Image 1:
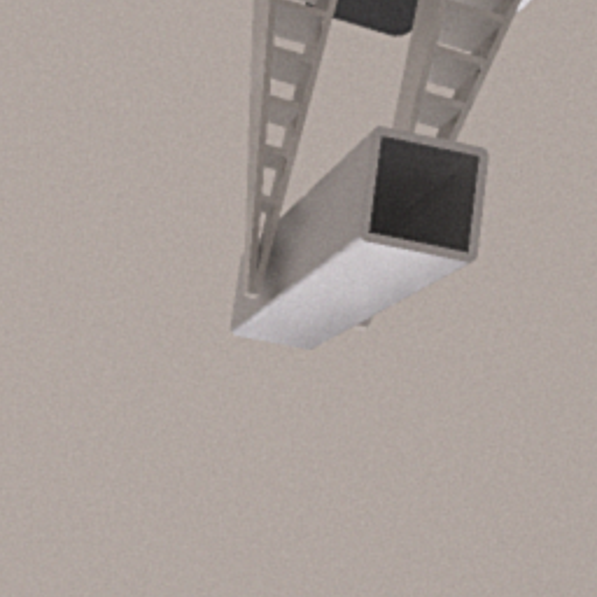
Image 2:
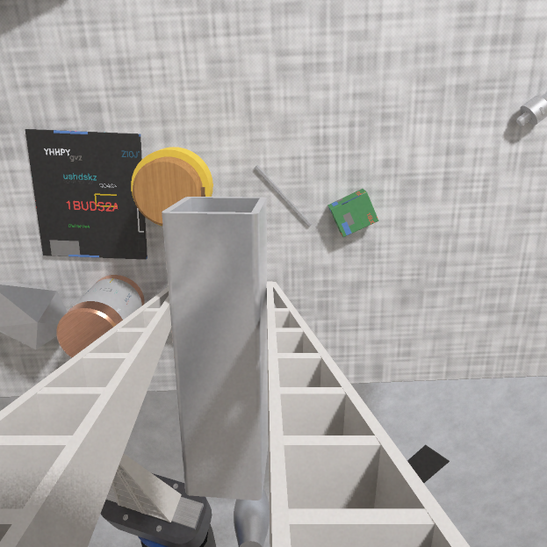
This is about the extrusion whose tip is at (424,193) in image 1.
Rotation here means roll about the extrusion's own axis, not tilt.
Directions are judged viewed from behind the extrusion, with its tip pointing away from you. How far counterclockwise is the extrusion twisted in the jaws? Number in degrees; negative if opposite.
-5

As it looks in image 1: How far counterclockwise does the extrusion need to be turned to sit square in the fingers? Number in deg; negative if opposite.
-5

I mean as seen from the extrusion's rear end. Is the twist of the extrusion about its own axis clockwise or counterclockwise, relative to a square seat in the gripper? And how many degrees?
Clockwise, 5°

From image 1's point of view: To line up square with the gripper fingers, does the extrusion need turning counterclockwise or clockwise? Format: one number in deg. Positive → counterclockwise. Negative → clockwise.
-5
